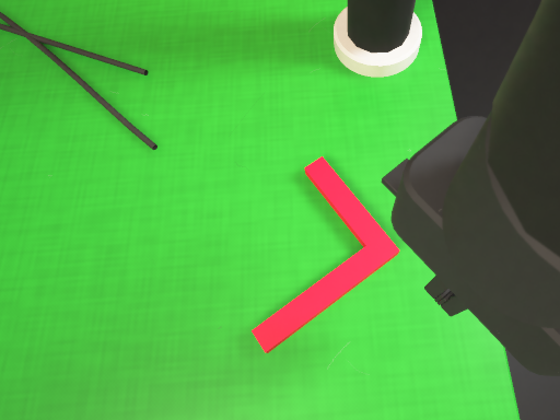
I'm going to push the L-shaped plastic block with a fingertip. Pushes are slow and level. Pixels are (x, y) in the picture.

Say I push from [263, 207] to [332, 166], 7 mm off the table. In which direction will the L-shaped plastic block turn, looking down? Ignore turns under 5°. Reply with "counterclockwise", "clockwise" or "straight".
clockwise
